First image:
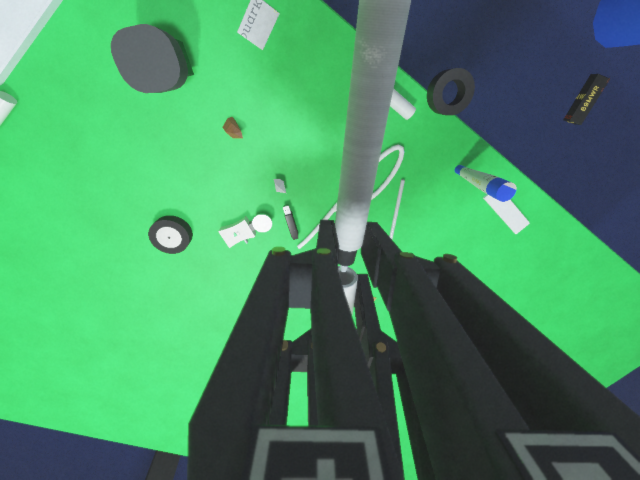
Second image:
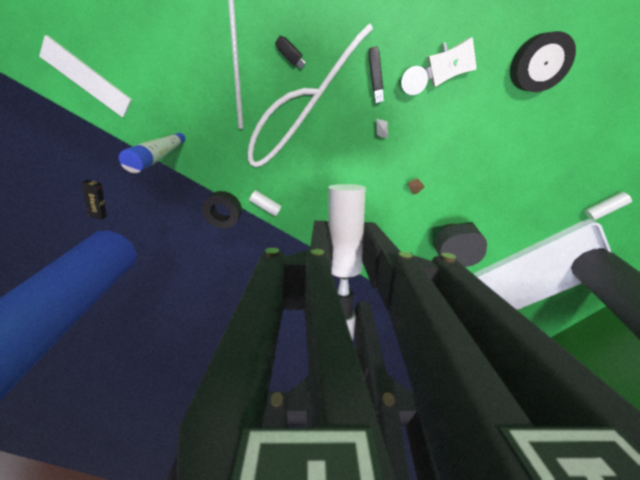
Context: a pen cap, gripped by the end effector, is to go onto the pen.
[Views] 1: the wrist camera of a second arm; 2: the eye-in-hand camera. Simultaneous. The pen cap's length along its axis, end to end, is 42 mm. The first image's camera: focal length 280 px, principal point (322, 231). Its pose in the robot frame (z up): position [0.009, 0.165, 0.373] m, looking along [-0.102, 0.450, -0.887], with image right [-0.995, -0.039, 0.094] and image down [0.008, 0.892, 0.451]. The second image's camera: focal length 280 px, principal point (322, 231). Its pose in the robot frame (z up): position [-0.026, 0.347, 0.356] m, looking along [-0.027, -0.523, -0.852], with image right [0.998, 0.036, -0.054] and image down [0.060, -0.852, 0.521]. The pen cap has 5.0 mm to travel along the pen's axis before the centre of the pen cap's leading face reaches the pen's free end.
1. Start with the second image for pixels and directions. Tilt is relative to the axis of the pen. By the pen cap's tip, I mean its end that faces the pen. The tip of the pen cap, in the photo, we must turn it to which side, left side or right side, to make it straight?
left
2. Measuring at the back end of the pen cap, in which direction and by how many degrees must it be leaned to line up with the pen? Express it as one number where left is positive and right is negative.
-2.8°
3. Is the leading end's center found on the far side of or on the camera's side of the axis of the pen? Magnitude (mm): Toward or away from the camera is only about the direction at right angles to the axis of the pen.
0.2 mm to the camera's side
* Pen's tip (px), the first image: (343, 269)
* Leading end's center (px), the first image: (342, 276)
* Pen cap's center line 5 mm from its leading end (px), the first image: (342, 281)
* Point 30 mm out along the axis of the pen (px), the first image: (338, 302)
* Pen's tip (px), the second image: (344, 278)
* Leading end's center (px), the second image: (344, 269)
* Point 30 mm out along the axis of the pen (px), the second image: (349, 222)
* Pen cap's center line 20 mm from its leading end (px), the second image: (345, 232)
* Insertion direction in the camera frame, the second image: [-0.05, 0.94, 0.32]
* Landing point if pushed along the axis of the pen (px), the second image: (344, 278)
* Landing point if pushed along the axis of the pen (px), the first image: (343, 269)
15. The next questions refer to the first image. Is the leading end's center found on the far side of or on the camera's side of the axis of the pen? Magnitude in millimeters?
0.1 mm to the camera's side
